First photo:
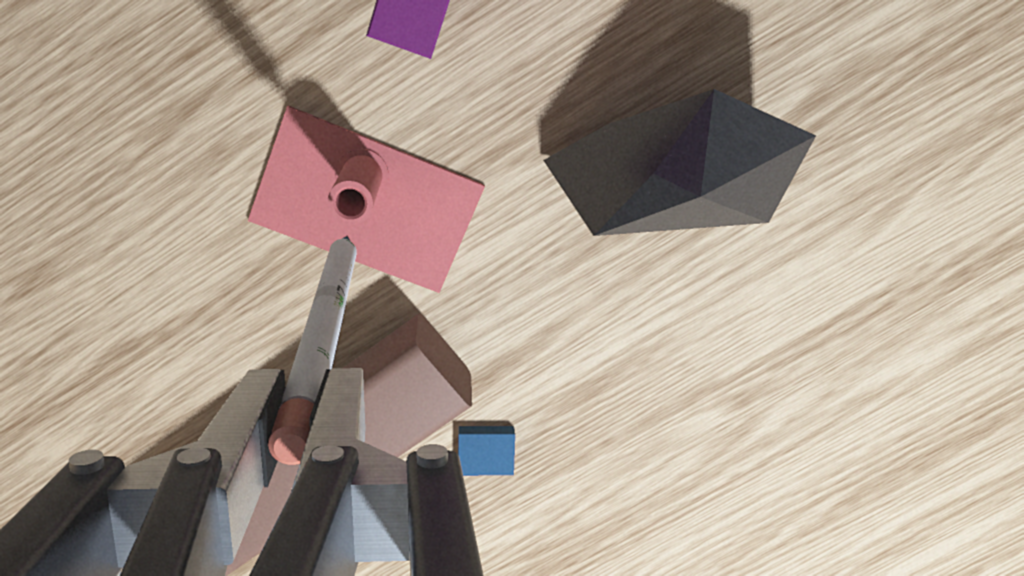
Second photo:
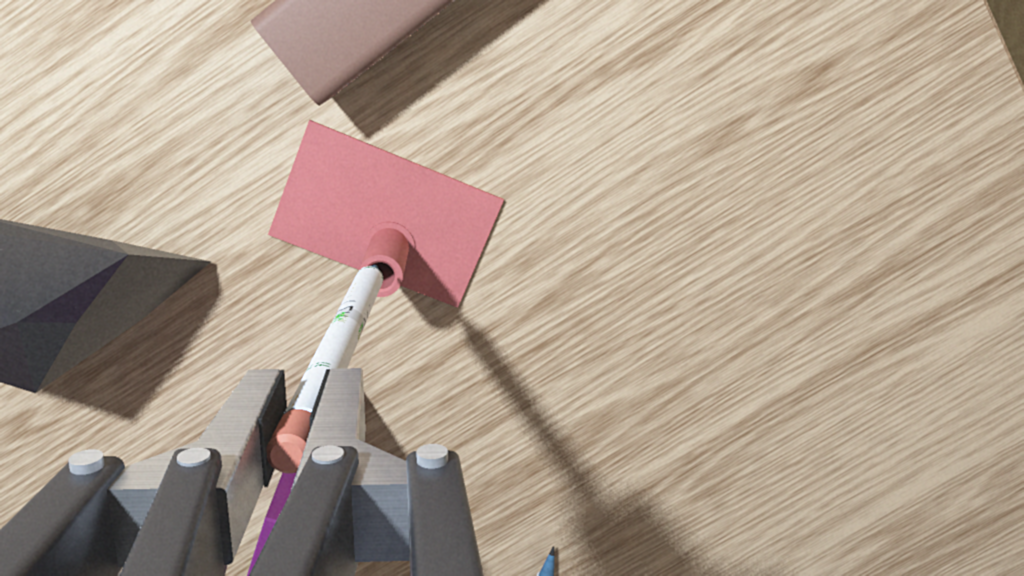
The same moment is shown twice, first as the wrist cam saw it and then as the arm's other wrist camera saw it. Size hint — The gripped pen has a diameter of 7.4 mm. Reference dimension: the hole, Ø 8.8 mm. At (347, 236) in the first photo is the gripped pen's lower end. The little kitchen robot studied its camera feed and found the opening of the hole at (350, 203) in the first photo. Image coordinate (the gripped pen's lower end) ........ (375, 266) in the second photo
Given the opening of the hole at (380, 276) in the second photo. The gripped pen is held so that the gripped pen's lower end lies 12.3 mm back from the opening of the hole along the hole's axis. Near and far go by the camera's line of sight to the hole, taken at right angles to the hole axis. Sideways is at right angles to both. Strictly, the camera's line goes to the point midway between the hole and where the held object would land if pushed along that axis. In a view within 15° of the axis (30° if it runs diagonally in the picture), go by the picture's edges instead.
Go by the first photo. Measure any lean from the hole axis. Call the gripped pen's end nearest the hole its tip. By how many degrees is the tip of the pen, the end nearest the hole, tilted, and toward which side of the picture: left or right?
2° to the left
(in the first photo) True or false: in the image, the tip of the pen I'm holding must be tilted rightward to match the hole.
True
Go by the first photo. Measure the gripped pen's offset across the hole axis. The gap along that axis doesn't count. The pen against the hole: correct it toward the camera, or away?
toward the camera
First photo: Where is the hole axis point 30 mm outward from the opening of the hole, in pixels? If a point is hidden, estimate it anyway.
(337, 232)
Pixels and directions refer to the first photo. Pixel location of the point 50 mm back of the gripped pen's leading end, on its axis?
(330, 298)
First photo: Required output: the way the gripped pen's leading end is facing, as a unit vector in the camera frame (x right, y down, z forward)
[-0.09, -0.35, 0.93]
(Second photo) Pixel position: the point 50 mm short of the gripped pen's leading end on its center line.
(349, 321)
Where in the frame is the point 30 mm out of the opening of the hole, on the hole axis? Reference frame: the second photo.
(371, 306)
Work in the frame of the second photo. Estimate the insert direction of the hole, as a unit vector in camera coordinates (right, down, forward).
[-0.06, -0.29, 0.96]
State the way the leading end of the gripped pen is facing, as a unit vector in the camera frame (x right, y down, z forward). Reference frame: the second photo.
[-0.02, -0.29, 0.96]
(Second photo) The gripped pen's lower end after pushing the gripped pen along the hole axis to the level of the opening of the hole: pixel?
(379, 255)
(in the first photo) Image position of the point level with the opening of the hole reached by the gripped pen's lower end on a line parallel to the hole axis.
(351, 224)
